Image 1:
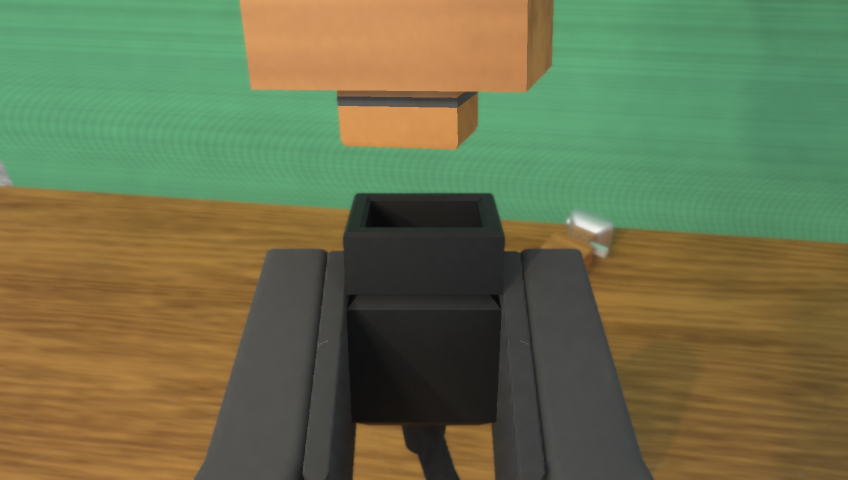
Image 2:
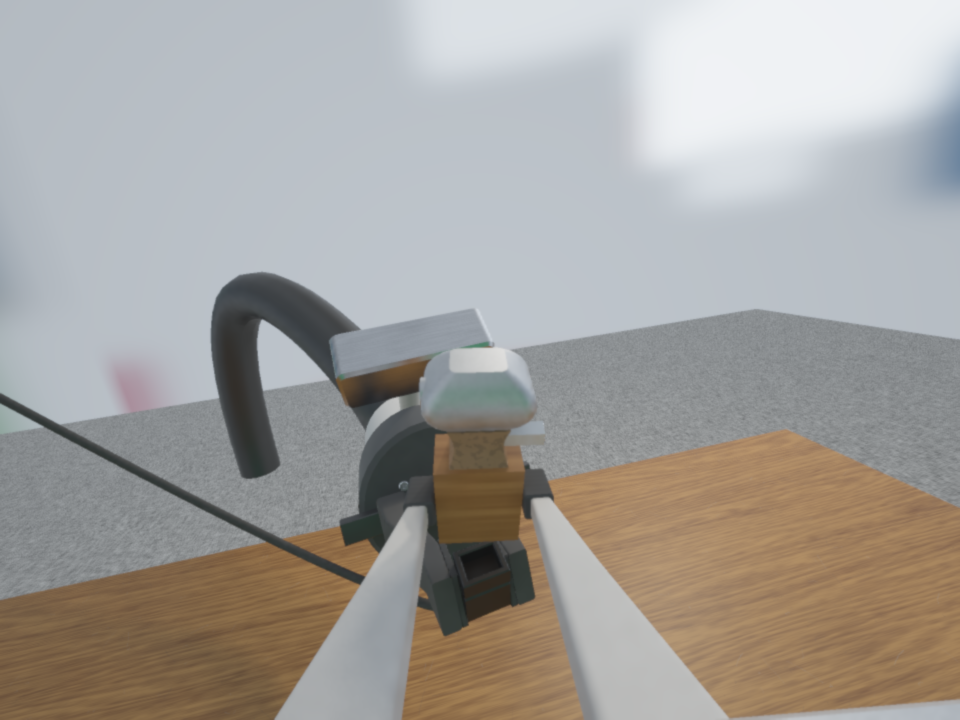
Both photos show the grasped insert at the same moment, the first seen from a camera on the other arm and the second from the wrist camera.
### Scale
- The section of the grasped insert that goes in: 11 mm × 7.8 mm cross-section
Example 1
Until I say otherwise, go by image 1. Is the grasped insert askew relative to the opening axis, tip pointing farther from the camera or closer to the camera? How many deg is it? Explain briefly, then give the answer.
If it were straight, the grasped insert would be seen about 76° from end-on
It's seen about 77° from end-on
Its back end leans 77 - 76 = 1° farther from the camera, so its tip points closer to the camera
=> Closer, 1 degree
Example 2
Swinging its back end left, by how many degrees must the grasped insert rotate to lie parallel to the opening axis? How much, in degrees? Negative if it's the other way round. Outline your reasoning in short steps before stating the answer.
Tip at x=411, y=138
10 mm back along its center line: x=406, y=27
If it were straight, that would be at x=411, y=27
The difference has a component of 4.5 px left
At about 11.26 px/mm, that's 4.5 / 11.26 = 0.4 mm
Its back end leans asin(0.4 / 10) = 2° that way, so its tip points right
=> -2
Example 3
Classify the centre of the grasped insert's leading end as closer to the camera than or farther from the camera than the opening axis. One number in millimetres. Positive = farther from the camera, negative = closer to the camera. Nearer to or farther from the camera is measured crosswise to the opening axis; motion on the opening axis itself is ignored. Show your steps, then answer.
Image 1: tip at x=411, y=138, opening at x=423, y=210
Image 2: tip at x=477, y=530, opening at x=480, y=560
Let g be the gap along the axis, d the offset away from image 1's camera, and s the offset to the right in image 1
s ≈ -1.2 mm
In image 1 it looks 6.8 mm out along the axis: 0.94 g + 0.35 d = 6.8
In image 2 it looks 8.8 mm out along the axis: 0.51 g - 0.83 d - 0.25 s = 8.8
Solving: g = 9.0 mm, d = -4.7 mm
=> -4.7
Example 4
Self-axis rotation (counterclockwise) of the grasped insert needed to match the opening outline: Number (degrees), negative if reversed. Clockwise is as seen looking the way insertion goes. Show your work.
Across its tip, its midline runs from x=360, y=136 to x=465, y=139
Matched to the opening, that would run from x=356, y=140 to x=467, y=135
So it's rolled about 17° clockwise
=> 17
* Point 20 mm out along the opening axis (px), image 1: x=423, y=11
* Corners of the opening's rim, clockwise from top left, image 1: x=370, y=197, x=477, y=197, x=483, y=226, x=364, y=226
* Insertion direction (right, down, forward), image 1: [0.00, 0.92, 0.38]
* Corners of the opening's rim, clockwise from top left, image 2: x=459, y=555, x=492, y=543, x=502, y=566, x=467, y=579
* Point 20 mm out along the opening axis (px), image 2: x=477, y=523
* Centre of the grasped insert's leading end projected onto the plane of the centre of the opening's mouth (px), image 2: x=479, y=547
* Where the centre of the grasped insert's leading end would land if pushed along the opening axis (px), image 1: x=412, y=227
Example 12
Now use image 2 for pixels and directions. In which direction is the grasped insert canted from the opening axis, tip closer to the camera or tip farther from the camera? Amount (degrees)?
Farther, 1 degree
